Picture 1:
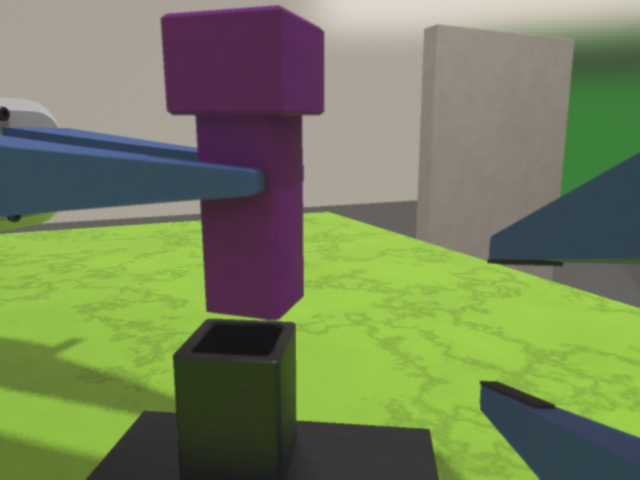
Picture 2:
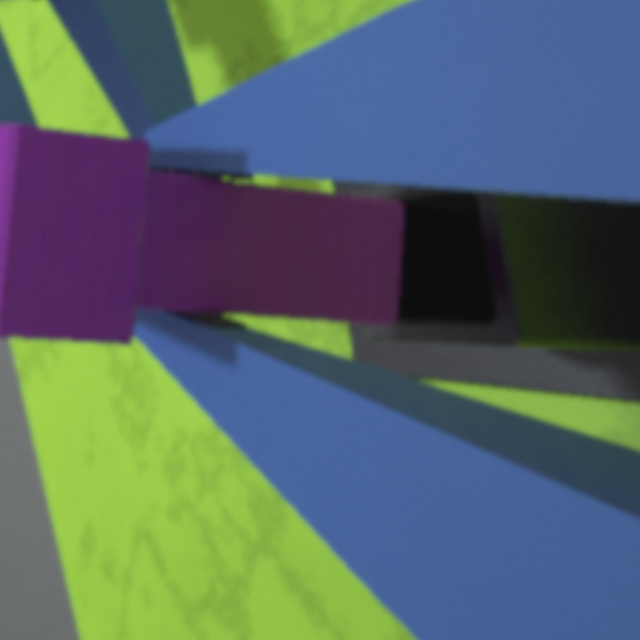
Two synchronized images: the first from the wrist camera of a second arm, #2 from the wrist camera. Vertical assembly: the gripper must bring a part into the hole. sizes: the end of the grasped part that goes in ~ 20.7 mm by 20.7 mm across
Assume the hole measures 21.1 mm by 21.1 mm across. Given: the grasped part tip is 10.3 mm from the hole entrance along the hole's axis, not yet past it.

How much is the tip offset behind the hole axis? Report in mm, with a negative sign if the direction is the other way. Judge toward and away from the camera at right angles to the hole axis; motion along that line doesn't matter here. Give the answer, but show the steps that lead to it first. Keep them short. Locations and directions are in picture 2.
Picture 2: tip at (347, 254), hole at (422, 257)
Picture 1: tip at (256, 302), hole at (238, 337)
Let g be the gap along the axis, d the offset away from picture 2's camera, and s the offset downward in picture 2
s ≈ 0.2 mm
In picture 2 it looks 10.8 mm out along the axis: 0.65 g + 0.76 d = 10.8
In picture 1 it looks 8.9 mm out along the axis: 0.93 g - 0.14 d + 0.35 s = 8.9
Solving: g = 10.3 mm, d = 5.4 mm
So: 5.4
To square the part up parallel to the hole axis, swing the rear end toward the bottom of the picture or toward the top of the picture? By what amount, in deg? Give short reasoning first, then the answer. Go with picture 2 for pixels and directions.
Tip at (347, 254)
50 mm back along its center line: (90, 229)
If it were straight, that would be at (91, 239)
The difference has a component of 9.5 px toward the top of the picture
At about 6.31 px/mm, that's 9.5 / 6.31 = 1.5 mm
Its rear end leans asin(1.5 / 50) = 2° that way, so its tip points toward the bottom of the picture
So: Down, 2°
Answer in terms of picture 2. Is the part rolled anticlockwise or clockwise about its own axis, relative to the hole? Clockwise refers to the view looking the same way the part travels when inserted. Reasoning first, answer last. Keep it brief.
Across its tip, its midline runs from (343, 314) to (351, 195)
Matched to the hole, that would run from (353, 315) to (341, 196)
So it's rolled about 12° clockwise
So: Clockwise
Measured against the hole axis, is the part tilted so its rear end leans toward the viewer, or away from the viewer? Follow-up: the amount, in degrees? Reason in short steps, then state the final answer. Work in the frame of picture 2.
If it were straight, the part would be seen about 45° from end-on
It's seen about 45° from end-on
Its rear end leans 45 - 45 = 0°
So: 0°
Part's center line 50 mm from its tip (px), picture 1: (251, 112)
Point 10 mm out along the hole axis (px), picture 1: (237, 302)
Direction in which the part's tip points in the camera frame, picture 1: [0.00, 0.97, 0.22]
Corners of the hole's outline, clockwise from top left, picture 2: (363, 203), (472, 188), (494, 323), (378, 319)
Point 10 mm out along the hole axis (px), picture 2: (375, 255)
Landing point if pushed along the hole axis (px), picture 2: (394, 257)
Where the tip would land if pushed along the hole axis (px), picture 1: (257, 338)
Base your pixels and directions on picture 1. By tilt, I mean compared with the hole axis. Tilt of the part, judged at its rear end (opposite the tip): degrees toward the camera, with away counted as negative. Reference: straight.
2°
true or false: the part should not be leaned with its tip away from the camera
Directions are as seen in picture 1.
true
